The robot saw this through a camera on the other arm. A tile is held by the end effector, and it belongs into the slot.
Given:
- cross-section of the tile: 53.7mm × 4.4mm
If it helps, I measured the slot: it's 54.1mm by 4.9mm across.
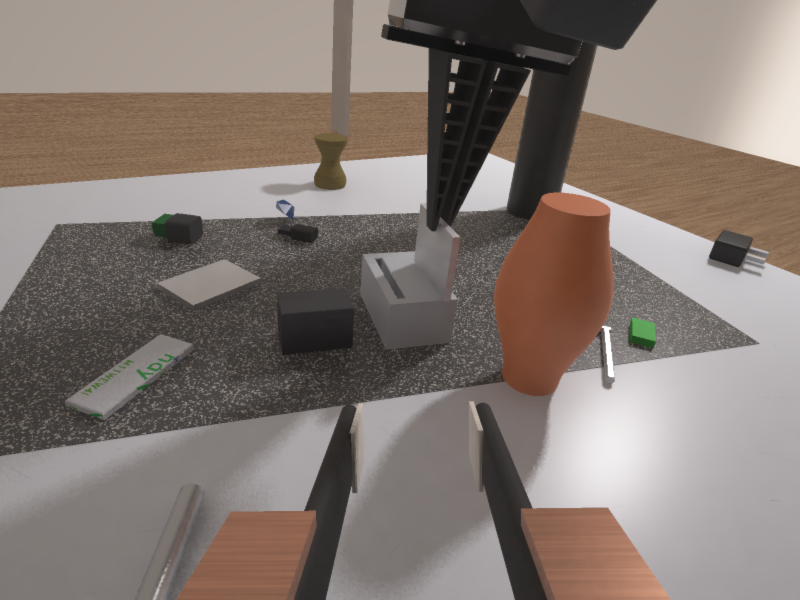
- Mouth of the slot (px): [389, 276]
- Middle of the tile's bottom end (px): [431, 280]
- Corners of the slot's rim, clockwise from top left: [374, 258], [381, 257], [405, 297], [398, 298]
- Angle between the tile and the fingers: 6°
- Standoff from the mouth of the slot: 1 mm
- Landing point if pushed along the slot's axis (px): [430, 281]
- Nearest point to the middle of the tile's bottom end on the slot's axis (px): [389, 275]

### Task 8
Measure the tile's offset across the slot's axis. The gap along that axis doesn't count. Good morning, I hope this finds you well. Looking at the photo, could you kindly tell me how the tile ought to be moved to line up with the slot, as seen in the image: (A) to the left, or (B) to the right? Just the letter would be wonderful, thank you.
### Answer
A

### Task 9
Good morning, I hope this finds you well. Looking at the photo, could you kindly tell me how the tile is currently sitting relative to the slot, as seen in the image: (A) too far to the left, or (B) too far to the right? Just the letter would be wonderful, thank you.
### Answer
B

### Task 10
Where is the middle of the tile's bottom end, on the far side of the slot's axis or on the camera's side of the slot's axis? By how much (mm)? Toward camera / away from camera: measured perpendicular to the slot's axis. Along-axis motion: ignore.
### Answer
Camera's side, 1 mm
